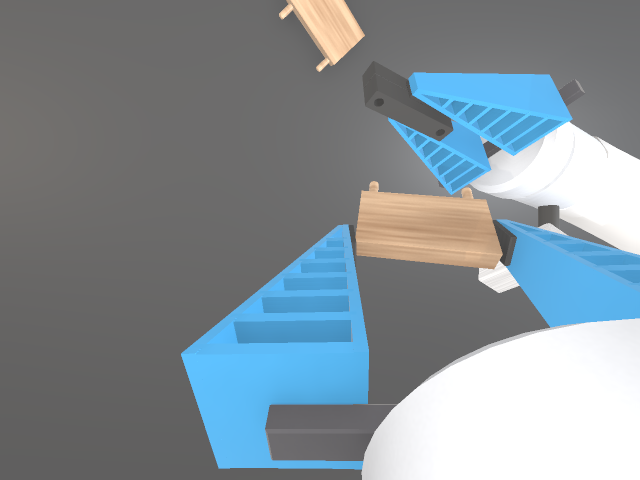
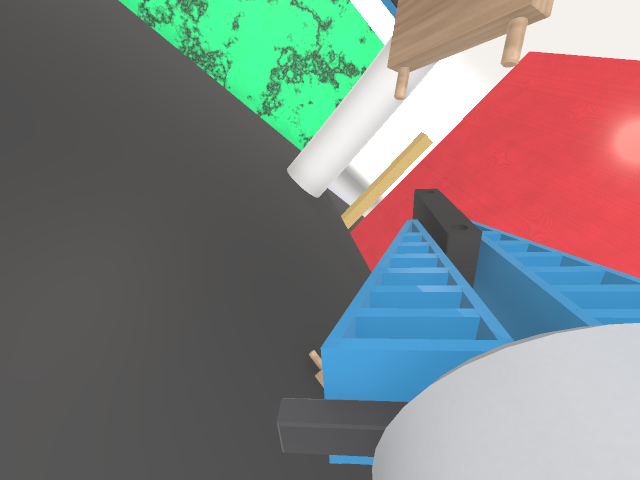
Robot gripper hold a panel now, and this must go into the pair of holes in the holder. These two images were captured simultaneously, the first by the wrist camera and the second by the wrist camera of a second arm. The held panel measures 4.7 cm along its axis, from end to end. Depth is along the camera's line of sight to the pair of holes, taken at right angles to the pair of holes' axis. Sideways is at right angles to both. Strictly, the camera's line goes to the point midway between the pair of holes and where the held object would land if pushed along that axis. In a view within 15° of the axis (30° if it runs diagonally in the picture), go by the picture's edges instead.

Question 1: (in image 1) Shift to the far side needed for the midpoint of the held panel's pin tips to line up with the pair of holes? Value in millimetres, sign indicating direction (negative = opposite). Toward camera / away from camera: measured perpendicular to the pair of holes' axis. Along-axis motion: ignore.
-3
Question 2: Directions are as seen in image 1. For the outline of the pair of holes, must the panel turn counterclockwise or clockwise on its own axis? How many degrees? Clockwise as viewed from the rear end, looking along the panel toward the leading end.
clockwise, 32 degrees
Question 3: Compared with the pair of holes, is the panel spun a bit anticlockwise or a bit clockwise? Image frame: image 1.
anticlockwise
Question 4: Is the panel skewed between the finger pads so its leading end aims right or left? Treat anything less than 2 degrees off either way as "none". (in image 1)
right
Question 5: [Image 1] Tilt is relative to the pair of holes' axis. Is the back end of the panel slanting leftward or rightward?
It slants leftward.
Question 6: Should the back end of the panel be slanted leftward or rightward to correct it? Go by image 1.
It should be slanted rightward.
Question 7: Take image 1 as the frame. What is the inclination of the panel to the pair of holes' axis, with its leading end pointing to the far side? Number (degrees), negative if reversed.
+20
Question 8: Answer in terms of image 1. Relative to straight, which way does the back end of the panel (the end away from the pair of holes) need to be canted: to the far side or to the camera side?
Far side
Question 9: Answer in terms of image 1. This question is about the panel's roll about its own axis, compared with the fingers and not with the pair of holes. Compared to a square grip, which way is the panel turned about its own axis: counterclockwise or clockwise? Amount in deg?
clockwise, 1 degree
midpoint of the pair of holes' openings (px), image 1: [411, 118]
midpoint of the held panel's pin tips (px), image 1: [419, 187]
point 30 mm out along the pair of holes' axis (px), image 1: [418, 159]
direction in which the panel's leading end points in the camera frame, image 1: [0.17, -0.71, 0.68]
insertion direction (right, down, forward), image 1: [0.00, -0.90, 0.44]
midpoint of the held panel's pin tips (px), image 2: [444, 84]
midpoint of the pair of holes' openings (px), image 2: [441, 206]
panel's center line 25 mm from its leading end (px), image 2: [458, 8]
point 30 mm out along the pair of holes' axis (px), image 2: [449, 129]
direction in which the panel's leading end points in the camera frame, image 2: [-0.15, 0.98, 0.12]
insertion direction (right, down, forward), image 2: [0.06, 0.92, 0.40]
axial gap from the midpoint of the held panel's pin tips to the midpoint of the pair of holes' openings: 45 mm
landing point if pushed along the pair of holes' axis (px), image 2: [432, 207]
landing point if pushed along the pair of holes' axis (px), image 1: [408, 123]
